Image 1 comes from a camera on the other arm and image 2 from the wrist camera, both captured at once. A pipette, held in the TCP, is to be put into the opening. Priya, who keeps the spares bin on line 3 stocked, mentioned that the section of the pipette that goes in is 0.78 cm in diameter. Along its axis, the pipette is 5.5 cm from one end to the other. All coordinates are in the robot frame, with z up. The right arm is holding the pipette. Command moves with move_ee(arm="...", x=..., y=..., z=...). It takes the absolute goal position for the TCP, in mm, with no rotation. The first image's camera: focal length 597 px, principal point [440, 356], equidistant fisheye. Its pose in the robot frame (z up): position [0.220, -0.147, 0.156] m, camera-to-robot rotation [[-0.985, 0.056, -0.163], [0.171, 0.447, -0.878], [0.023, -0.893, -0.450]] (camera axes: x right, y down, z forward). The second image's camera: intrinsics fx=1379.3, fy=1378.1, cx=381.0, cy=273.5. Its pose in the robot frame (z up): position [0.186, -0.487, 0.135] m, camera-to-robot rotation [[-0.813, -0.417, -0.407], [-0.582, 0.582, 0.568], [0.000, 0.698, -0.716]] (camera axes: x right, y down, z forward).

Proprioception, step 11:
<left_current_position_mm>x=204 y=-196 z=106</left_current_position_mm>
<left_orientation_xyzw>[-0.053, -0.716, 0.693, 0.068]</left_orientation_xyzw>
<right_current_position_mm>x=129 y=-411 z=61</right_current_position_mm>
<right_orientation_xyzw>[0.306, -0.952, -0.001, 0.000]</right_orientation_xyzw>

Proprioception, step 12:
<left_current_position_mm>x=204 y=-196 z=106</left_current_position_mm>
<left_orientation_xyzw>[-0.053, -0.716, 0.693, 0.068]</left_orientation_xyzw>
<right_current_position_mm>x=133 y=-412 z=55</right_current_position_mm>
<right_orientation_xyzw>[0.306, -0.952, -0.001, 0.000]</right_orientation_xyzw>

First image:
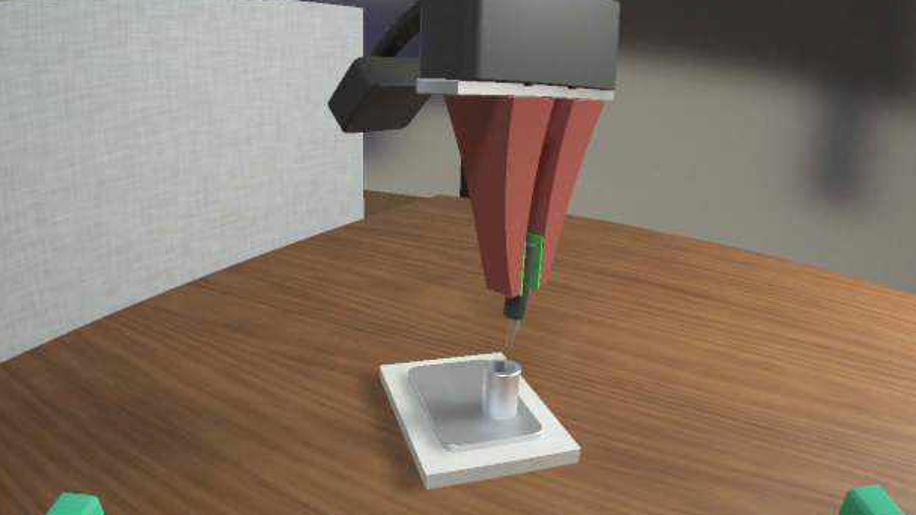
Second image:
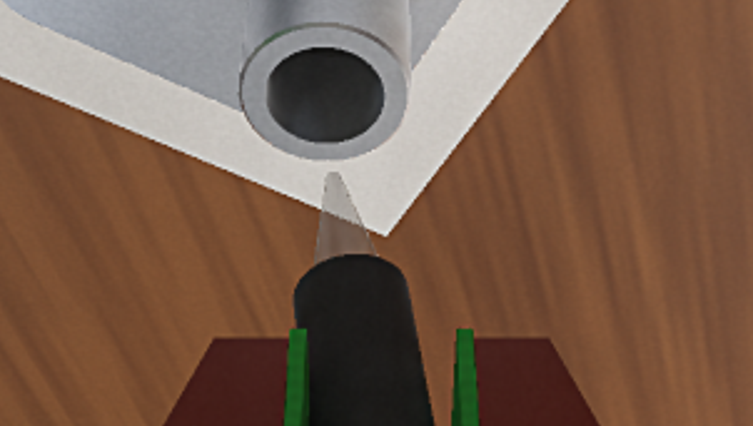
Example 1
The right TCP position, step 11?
x=129 y=-411 z=61

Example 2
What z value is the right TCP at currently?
55

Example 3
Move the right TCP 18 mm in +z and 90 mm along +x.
move_ee(arm="right", x=223, y=-412, z=73)
